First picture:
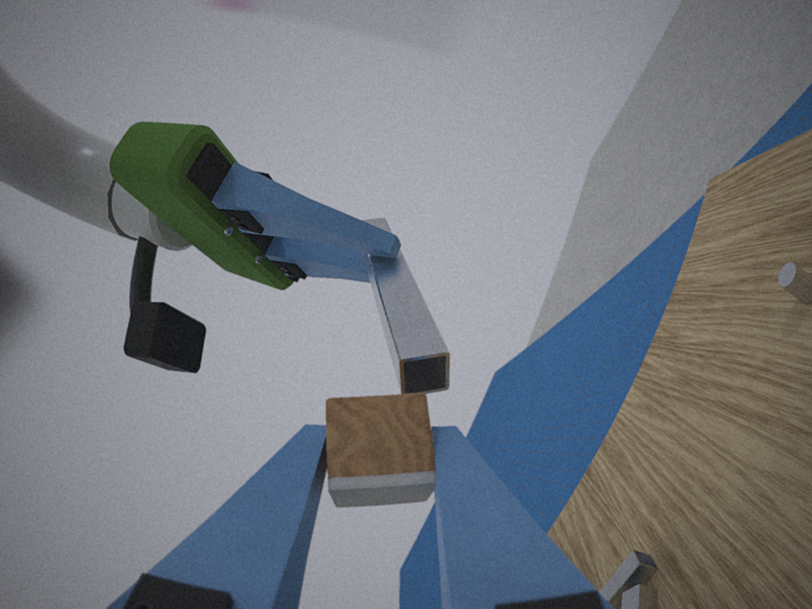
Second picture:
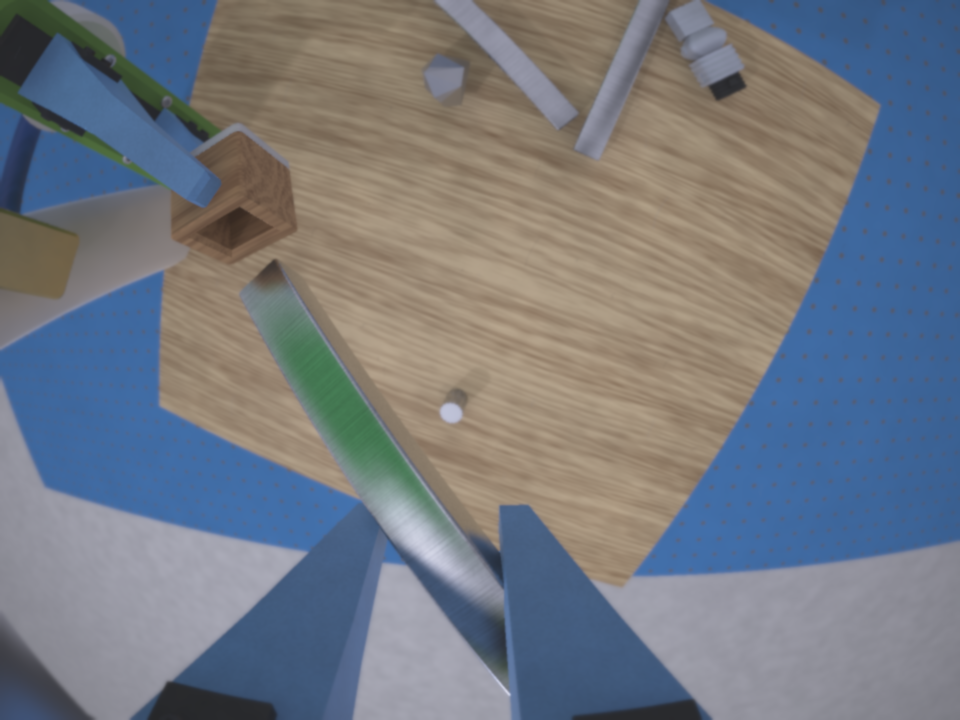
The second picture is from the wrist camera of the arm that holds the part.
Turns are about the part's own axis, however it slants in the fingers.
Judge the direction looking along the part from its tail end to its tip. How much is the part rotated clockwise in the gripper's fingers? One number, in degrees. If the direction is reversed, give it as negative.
-18
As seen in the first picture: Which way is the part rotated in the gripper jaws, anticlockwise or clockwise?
clockwise
